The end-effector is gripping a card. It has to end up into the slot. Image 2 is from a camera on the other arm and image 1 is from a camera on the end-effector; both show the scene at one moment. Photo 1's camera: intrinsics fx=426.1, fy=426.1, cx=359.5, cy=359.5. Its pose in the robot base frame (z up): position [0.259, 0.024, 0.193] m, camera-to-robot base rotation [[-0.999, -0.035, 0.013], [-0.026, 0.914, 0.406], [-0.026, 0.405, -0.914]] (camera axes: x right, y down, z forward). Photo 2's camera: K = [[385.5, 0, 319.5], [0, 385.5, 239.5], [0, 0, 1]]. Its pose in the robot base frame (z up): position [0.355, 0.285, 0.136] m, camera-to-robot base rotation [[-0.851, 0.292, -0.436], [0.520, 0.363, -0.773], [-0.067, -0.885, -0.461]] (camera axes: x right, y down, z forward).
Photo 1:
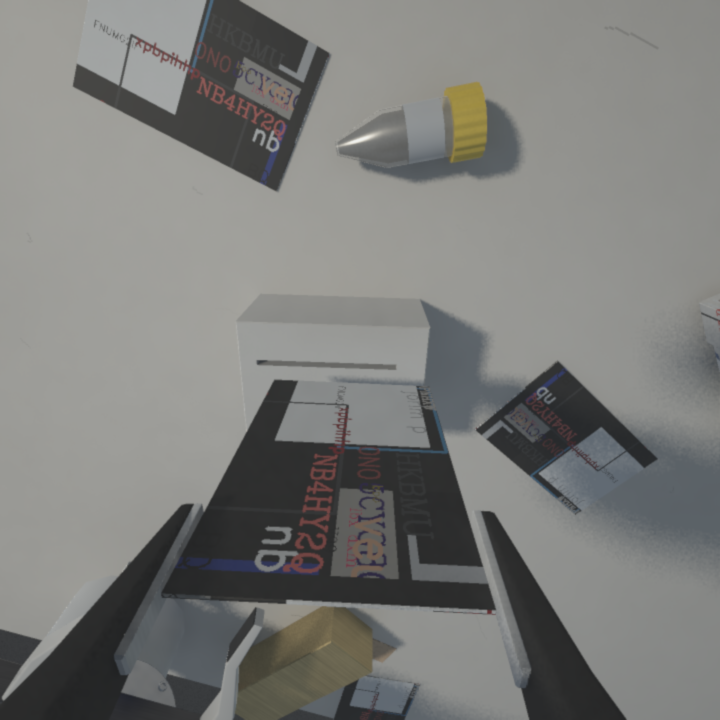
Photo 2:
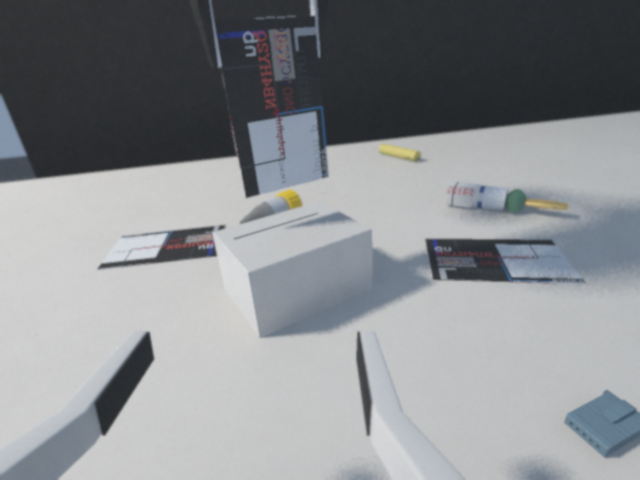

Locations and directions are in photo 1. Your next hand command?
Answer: Swing the card's rear end 3 deg away from the camera, pivoting on its leading end. Shift the card 10 mm left and 4 mm away from the camera. Then slide it straight in.
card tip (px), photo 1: (351, 383)
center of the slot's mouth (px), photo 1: (326, 364)
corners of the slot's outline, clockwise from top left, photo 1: (256, 359), (396, 364), (396, 370), (257, 365)
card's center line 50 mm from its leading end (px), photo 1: (342, 470)
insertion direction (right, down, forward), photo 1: [0.03, -0.41, 0.91]
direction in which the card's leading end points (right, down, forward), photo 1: [0.03, -0.36, 0.93]
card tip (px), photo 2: (289, 187)
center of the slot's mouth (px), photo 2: (278, 225)
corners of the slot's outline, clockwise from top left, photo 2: (233, 238), (317, 212), (319, 213), (234, 239)
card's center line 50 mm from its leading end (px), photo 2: (276, 96)
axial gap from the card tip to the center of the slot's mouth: 20 mm
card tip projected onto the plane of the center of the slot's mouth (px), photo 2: (292, 219)
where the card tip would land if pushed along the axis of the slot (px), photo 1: (353, 360)

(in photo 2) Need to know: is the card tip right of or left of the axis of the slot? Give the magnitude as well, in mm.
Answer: right, 9 mm
